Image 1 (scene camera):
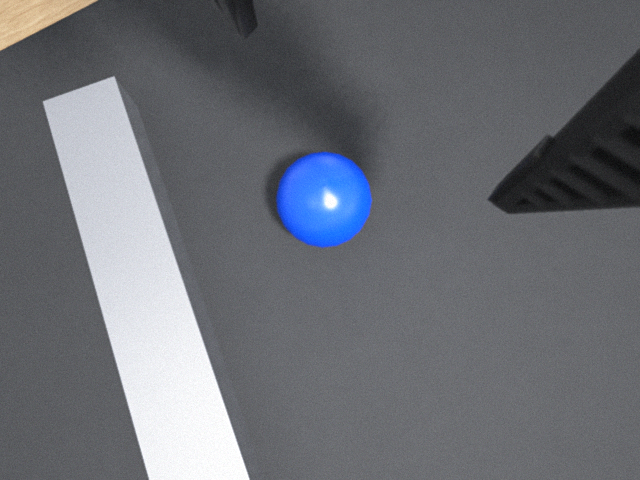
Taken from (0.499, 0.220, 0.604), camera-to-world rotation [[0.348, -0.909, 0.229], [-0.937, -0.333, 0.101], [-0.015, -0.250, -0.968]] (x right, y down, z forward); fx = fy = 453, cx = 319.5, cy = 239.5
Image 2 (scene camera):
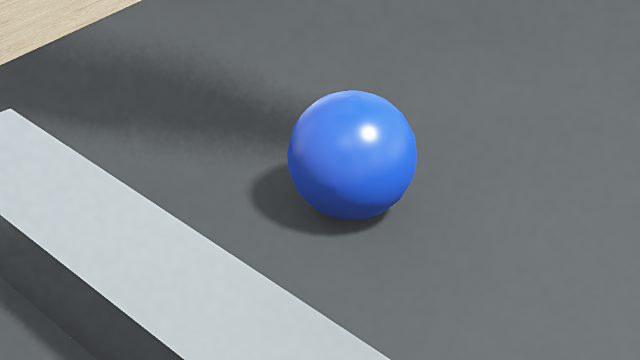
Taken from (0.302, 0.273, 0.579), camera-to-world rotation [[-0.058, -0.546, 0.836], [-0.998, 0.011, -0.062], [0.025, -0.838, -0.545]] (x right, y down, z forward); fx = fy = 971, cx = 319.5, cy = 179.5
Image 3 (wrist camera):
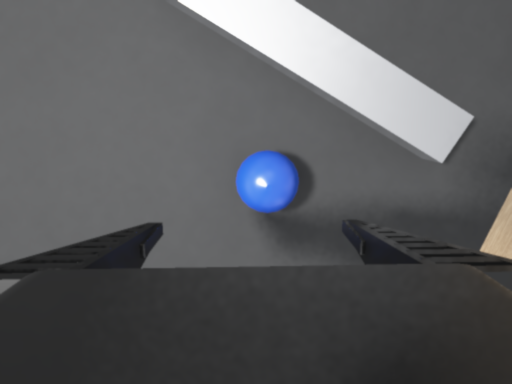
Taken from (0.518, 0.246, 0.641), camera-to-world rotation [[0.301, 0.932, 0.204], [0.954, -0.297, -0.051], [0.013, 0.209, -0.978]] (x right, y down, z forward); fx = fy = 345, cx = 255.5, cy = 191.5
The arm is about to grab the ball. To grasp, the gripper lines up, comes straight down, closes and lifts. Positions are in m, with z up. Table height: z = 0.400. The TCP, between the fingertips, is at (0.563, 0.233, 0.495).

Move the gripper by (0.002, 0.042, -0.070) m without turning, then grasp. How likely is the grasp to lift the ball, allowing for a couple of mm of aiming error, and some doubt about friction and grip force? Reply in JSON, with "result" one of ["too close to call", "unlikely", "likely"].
{"result": "unlikely"}
